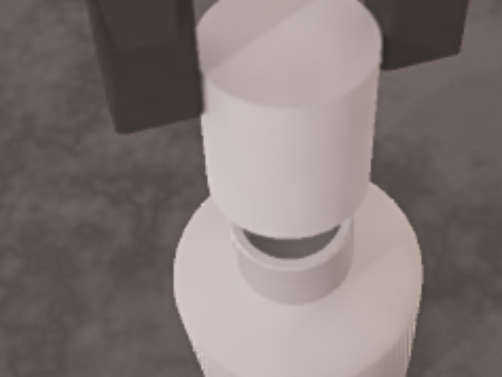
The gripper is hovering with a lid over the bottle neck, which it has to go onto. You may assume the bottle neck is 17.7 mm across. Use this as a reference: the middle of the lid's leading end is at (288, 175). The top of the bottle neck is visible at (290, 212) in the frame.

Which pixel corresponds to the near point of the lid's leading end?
(296, 239)

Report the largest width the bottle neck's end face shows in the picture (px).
126

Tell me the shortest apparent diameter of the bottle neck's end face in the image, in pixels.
112

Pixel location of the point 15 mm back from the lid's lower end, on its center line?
(287, 94)

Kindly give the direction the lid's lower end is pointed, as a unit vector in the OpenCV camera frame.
[0.03, 0.63, 0.77]

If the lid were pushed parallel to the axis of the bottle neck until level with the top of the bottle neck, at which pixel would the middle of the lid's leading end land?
(292, 208)

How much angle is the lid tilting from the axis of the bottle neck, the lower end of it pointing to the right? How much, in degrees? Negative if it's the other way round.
-4

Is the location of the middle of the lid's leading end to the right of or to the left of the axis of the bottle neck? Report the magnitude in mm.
0 mm

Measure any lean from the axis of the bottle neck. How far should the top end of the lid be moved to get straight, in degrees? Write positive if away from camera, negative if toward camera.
-11°

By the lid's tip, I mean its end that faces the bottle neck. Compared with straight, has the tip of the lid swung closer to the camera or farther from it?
closer

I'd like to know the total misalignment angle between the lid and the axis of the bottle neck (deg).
11
